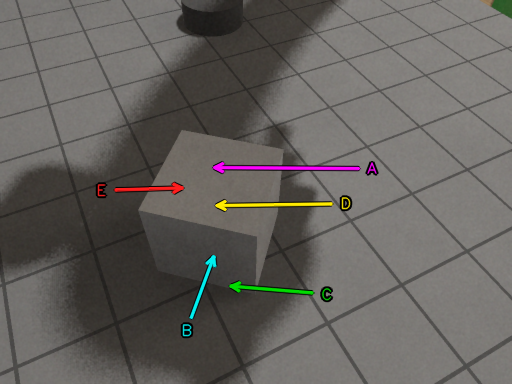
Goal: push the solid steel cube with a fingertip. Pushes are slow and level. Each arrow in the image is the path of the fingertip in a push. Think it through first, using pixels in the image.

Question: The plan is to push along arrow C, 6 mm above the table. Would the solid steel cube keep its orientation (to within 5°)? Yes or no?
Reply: Center of mass: (218, 212)
Path: (312, 292) to (231, 286)
Looking along the push, its line passes 26 mm left of the center of mass.
Pushing on the left turns it clockwise.
Answer: No
